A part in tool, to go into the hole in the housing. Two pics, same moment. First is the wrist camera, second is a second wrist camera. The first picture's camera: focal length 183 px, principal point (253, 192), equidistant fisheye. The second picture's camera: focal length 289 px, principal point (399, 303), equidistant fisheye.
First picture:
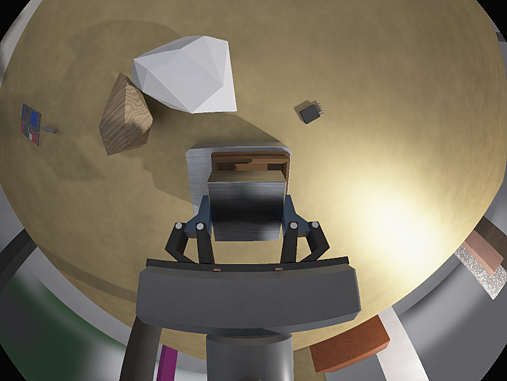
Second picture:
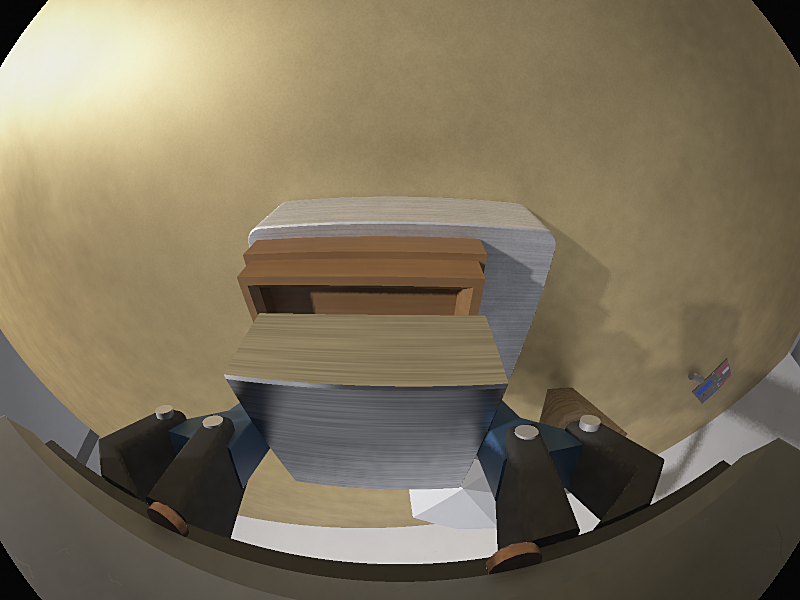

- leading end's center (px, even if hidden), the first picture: (246, 200)
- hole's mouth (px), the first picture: (251, 194)
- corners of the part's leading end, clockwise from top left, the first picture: (212, 171), (280, 170), (275, 224), (218, 225)
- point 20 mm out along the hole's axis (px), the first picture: (252, 206)
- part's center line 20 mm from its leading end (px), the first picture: (247, 215)
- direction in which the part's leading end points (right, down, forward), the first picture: [-0.05, -0.48, 0.88]
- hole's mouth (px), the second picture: (362, 365)
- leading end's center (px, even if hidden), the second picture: (374, 388)
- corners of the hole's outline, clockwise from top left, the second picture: (255, 291), (463, 294), (441, 412), (301, 405)
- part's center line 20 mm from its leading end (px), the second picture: (368, 455)
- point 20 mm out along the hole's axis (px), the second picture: (353, 425)
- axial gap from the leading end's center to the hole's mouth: 8.7 mm
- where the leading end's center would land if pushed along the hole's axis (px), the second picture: (376, 364)
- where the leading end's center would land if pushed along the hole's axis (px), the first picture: (246, 195)
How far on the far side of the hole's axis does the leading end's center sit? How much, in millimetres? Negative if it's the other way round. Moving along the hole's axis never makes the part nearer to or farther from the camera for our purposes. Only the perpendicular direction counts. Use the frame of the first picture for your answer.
0.3
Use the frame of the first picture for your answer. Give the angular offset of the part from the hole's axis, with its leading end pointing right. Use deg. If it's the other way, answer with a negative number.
1
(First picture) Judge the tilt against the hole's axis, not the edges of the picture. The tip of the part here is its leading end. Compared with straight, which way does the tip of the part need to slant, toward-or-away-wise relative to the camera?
Away from the camera
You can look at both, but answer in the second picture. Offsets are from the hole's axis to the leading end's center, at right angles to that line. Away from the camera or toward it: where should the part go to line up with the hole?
Away from it
